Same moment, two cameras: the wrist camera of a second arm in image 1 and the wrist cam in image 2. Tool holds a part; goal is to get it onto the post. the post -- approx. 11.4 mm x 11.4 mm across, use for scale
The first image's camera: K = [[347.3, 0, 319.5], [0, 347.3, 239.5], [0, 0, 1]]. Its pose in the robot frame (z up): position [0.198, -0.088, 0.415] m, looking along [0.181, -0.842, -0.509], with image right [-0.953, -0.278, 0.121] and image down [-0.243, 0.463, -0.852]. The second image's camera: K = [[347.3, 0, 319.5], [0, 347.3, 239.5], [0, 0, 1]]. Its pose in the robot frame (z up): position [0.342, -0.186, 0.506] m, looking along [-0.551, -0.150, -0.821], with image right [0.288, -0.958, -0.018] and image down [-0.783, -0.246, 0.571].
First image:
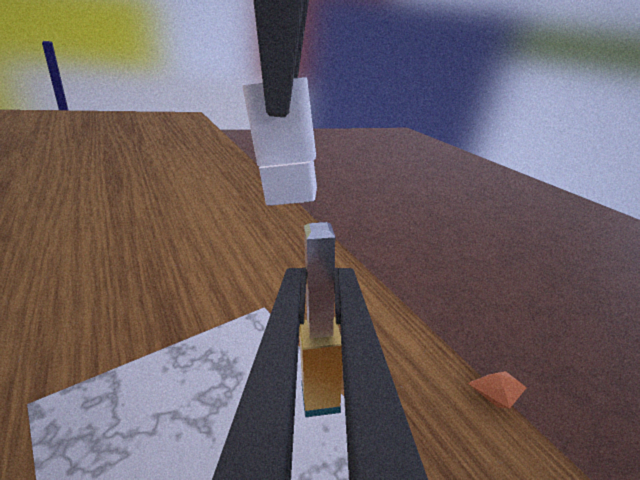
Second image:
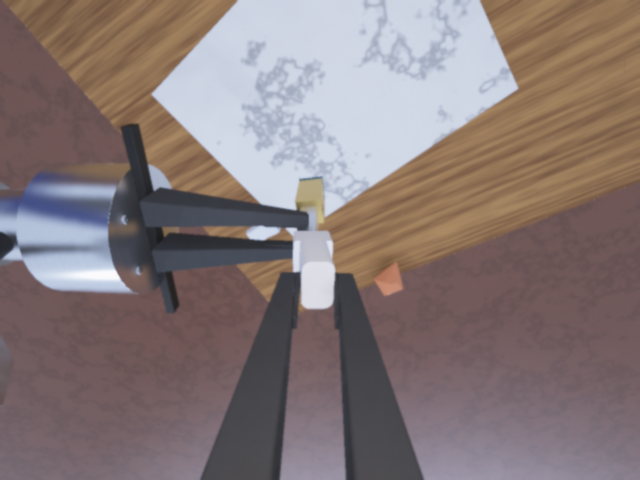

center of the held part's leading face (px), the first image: x=292, y=196
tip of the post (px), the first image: x=319, y=226
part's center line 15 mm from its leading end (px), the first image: x=286, y=158
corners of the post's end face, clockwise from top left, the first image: x=309, y=223, x=326, y=222, x=329, y=230, x=311, y=232
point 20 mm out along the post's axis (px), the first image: x=318, y=180
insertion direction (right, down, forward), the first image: [0.01, 0.86, 0.51]
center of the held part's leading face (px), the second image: x=311, y=247
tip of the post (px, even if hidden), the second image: x=305, y=253
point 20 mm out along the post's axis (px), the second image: x=303, y=272
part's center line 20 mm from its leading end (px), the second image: x=313, y=263
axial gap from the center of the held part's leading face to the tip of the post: 12 mm
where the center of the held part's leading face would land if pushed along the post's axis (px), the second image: x=311, y=236
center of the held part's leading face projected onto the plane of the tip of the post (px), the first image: x=294, y=223

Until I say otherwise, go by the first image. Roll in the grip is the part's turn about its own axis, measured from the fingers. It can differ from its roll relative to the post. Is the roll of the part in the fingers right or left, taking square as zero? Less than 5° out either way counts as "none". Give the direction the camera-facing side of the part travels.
none

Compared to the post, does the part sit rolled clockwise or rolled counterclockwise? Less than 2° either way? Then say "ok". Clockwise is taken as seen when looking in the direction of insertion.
clockwise

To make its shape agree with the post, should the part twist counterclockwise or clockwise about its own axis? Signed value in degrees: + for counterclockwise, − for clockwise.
9

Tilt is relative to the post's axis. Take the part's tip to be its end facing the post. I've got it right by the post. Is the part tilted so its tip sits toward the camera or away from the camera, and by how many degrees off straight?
Tip toward the camera, 6°

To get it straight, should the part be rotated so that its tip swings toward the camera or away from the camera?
Away from the camera

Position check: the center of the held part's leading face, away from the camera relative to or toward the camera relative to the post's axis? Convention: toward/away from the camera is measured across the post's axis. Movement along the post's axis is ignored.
away

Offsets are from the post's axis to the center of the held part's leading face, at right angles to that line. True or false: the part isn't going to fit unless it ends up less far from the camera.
True

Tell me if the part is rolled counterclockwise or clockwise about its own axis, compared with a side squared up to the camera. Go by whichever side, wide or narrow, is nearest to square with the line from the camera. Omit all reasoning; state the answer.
clockwise

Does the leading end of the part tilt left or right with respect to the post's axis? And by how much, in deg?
right, 6°

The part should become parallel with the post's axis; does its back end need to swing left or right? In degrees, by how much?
right, 6°

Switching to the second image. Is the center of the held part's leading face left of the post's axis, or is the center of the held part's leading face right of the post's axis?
right

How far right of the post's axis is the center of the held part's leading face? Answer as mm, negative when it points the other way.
3
